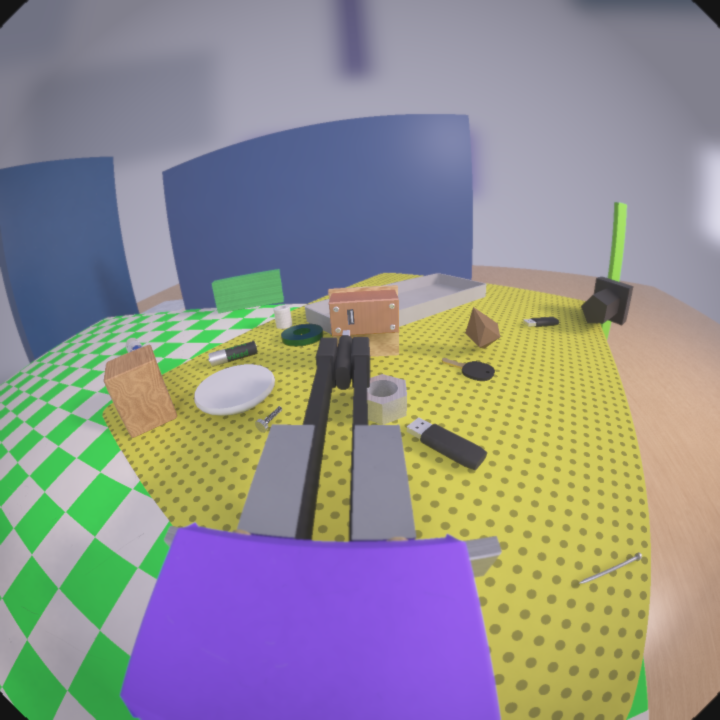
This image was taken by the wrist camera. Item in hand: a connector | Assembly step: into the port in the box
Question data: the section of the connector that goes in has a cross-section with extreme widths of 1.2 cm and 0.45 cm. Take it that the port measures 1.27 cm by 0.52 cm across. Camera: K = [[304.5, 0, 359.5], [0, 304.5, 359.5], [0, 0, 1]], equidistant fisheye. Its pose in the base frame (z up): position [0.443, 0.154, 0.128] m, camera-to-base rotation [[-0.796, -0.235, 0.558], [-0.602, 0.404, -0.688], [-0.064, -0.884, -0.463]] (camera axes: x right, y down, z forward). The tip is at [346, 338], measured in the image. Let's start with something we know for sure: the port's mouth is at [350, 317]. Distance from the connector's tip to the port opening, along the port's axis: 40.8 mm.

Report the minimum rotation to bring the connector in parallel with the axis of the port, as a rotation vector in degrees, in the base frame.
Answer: [0, 0, 0]

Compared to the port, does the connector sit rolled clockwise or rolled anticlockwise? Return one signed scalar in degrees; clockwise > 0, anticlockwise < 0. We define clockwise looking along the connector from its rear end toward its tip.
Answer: 3

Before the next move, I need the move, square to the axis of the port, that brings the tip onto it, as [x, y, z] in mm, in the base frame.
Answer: [-1.2, -0.9, 0.4]

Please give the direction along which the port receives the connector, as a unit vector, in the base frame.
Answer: [0.60, -0.80, 0.00]

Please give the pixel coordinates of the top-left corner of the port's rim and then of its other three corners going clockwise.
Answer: [346, 309], [353, 309], [354, 324], [348, 324]

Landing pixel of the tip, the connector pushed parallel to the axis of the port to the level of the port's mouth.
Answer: [348, 317]

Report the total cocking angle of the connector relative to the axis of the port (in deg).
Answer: 0
